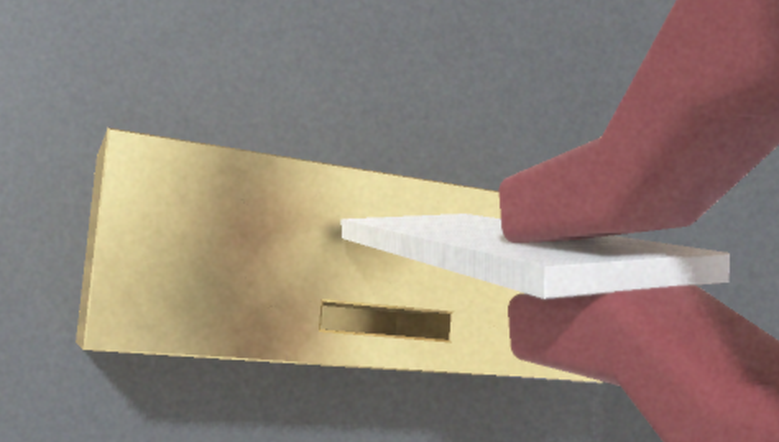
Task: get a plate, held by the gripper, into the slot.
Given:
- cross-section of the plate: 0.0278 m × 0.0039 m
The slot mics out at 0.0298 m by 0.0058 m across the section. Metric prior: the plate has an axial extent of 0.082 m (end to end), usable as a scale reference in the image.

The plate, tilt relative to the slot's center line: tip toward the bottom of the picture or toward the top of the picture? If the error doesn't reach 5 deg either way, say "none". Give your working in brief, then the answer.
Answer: Tip at (404, 225)
50 mm back along its center line: (519, 249)
If it were straight, that would be at (525, 199)
The difference has a component of 49.4 px toward the bottom of the picture
At about 6.33 px/mm, that's 49.4 / 6.33 = 7.8 mm
Its back end leans asin(7.8 / 50) = 9° that way, so its tip points toward the top of the picture
Answer: Up
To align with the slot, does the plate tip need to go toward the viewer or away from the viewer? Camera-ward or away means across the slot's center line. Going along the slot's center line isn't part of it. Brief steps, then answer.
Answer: Tip at (404, 225), slot at (389, 321)
Gap along the axis ≈ 5.6 mm
Pushed straight in, it lands at (394, 227)
Its miss has a component of 13.8 px away from the viewer
Scale that way ≈ 4.32 px/mm
Offset = 13.8 / 4.32 = 3.2 mm
Answer: Toward
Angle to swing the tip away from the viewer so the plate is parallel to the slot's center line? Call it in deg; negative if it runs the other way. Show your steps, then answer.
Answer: If it were straight, the plate would be seen about 23° from end-on
It's seen about 22° from end-on
Its back end leans 23 - 22 = 1° toward the viewer, so its tip points away from the viewer
Answer: -1
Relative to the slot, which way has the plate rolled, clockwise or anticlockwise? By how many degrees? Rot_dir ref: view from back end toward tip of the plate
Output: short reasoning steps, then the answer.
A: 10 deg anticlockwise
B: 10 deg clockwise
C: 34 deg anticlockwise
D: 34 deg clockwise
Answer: Across its tip, its midline runs from (404, 216) to (404, 234)
Matched to the slot, that would run from (406, 216) to (403, 234)
So it's rolled about 10° anticlockwise
Answer: A
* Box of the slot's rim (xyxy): [321, 301, 452, 340]
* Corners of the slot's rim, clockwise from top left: (323, 301), (452, 313), (450, 340), (321, 329)
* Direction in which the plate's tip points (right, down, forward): [-0.39, -0.12, 0.91]
